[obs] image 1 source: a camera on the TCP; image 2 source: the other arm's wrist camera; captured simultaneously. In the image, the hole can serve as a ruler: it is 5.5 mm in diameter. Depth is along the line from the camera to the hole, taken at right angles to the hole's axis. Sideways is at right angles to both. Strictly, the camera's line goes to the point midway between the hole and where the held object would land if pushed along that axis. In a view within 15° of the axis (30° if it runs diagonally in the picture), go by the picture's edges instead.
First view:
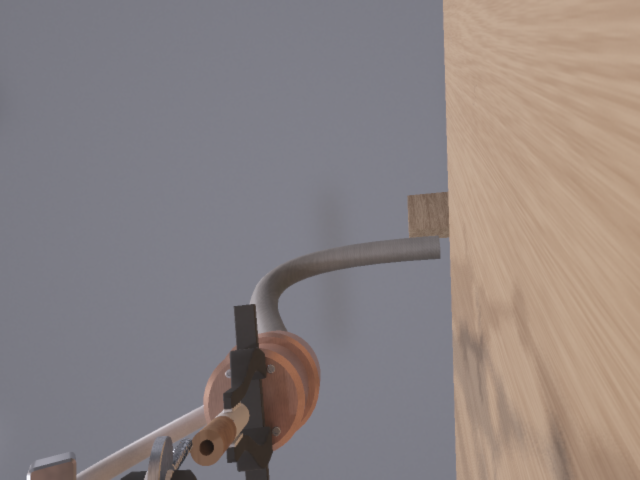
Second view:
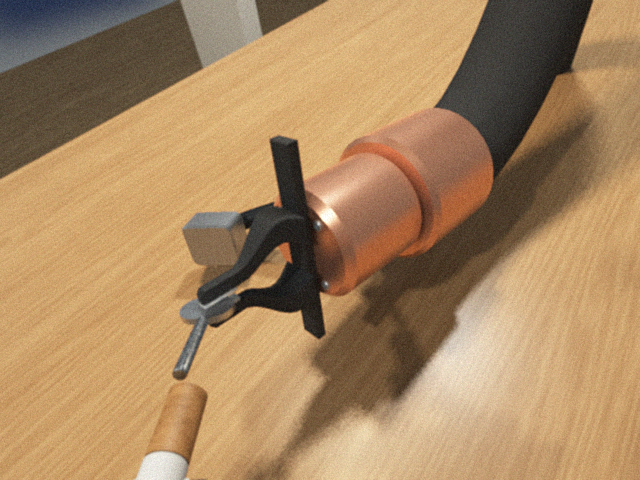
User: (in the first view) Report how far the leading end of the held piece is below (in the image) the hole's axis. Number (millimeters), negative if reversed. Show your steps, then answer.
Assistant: Leading end at (186, 444), hole at (206, 447)
Gap along the axis ≈ 2.7 mm
Pushed straight in, it lands at (188, 442)
Its miss has a component of 4.9 px toward the top of the picture
Scale that way ≈ 2.92 px/mm
Offset = 4.9 / 2.92 = 1.7 mm
Answer: -1.7
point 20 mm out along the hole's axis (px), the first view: (188, 467)
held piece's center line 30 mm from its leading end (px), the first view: (166, 472)
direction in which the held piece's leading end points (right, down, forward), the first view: [-0.13, 0.23, 0.96]
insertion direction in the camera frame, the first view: [0.02, 0.20, 0.98]
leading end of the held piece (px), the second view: (179, 375)
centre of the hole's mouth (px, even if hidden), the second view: (188, 394)
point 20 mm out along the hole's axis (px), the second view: (203, 347)
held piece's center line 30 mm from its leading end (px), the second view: (203, 319)
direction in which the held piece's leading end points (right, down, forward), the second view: [0.01, 0.41, -0.91]
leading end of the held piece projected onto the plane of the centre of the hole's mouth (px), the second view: (176, 382)
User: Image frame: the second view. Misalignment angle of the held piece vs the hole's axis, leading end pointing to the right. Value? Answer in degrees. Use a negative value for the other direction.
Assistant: -3
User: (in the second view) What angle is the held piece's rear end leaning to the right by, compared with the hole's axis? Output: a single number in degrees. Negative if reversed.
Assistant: +3
